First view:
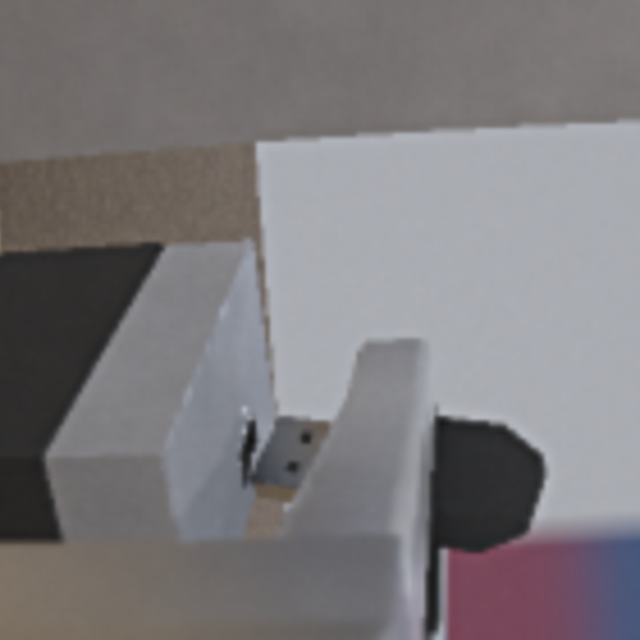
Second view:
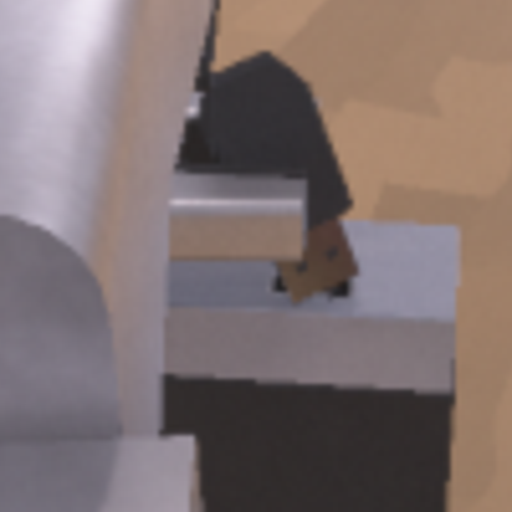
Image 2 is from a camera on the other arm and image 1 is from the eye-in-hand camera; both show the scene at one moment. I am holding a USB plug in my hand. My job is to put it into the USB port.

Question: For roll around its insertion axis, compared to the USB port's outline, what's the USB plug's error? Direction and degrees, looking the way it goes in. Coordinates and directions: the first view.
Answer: Counterclockwise 24°

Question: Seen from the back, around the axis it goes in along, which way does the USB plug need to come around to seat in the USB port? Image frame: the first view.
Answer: Clockwise

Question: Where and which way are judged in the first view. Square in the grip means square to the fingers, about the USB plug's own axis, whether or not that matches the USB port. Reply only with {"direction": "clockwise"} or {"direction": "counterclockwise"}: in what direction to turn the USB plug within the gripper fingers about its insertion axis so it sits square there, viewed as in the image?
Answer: {"direction": "clockwise"}

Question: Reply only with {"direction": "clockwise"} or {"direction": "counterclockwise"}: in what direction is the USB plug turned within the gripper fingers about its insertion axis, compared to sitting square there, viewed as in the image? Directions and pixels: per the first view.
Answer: {"direction": "counterclockwise"}

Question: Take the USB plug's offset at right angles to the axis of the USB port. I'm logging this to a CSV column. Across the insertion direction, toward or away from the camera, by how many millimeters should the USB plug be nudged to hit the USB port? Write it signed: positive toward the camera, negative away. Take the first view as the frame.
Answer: 3.2

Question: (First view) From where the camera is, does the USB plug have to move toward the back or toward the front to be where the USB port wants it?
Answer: front

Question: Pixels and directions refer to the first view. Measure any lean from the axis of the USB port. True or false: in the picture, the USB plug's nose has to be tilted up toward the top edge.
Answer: False

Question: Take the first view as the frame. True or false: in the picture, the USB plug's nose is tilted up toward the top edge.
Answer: True

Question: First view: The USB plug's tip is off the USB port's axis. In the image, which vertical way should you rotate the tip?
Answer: Down

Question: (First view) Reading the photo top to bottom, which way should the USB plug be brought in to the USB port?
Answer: Toward the top

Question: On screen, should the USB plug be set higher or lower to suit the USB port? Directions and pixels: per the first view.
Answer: higher

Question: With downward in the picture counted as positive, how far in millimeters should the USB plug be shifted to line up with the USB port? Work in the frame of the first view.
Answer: -1.3 mm

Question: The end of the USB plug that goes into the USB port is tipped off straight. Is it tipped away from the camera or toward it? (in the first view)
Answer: away
